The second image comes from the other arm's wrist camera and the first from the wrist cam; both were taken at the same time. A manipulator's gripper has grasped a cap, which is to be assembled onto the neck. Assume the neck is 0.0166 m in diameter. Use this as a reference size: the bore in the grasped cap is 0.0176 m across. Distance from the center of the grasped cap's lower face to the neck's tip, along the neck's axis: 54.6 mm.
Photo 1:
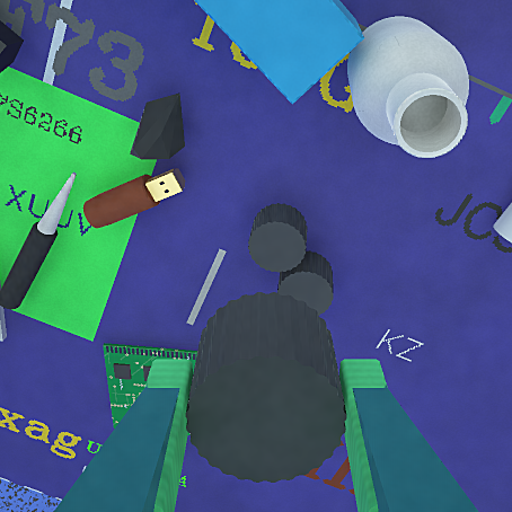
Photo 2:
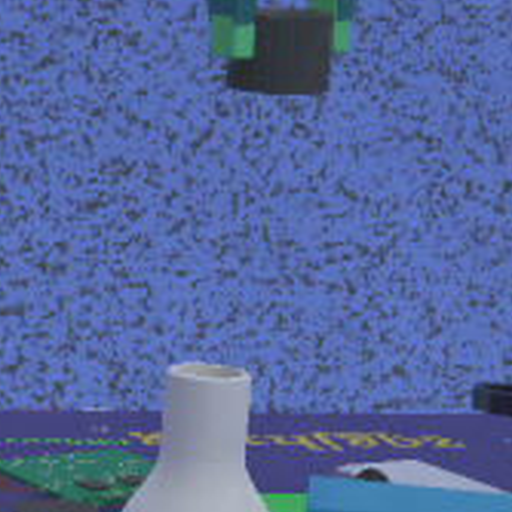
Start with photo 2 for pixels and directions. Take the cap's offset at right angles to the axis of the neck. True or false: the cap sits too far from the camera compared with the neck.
True

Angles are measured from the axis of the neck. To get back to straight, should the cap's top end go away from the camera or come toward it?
Away

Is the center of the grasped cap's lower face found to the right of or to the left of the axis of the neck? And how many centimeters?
0.95 cm right

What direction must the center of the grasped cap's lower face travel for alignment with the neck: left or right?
left
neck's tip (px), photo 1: (430, 124)
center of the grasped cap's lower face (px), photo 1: (266, 350)
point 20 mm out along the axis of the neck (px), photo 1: (448, 154)
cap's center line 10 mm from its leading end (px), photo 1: (266, 392)
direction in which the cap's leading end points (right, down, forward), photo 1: [0.00, -0.37, 0.93]
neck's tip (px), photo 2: (208, 371)
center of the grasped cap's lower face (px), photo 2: (277, 88)
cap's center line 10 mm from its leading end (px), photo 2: (280, 40)
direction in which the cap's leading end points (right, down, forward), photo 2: [-0.03, 0.96, 0.26]
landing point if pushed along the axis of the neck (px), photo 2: (257, 343)
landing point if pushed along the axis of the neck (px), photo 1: (286, 205)
